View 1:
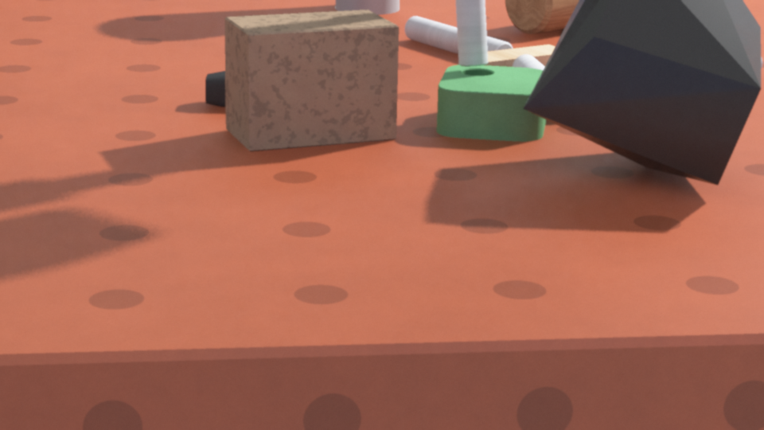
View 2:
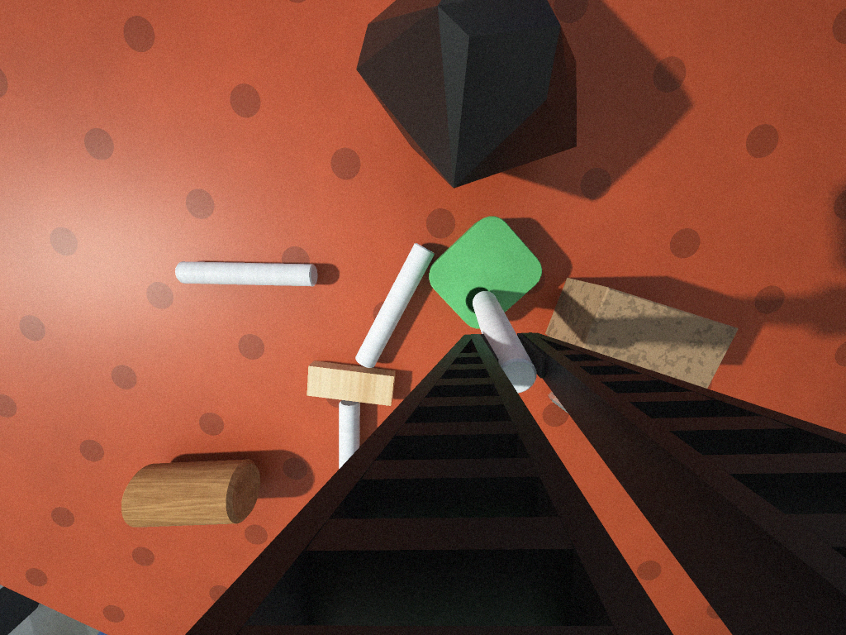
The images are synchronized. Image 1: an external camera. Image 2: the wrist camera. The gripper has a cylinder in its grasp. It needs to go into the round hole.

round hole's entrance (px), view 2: (479, 300)
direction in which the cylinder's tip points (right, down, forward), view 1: [0.06, 0.98, 0.19]
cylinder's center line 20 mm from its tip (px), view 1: (470, 9)
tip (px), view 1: (473, 65)
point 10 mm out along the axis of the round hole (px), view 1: (478, 44)

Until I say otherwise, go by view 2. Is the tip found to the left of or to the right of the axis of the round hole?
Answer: right
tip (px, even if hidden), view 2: (484, 302)
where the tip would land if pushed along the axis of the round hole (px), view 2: (483, 301)
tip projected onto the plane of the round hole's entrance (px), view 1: (473, 72)

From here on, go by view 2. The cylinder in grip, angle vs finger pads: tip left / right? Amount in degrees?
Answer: right, 1°

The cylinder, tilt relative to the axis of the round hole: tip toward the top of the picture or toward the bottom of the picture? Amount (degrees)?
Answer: up, 9°
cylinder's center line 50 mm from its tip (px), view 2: (506, 353)
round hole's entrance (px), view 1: (477, 71)

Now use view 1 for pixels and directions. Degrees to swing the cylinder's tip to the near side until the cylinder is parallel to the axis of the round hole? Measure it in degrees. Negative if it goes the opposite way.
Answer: -7

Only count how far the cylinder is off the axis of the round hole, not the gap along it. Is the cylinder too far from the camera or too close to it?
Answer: Too close to the camera, by 1 mm.

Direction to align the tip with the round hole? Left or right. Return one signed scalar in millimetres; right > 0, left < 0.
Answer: 1

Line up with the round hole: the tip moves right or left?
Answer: right
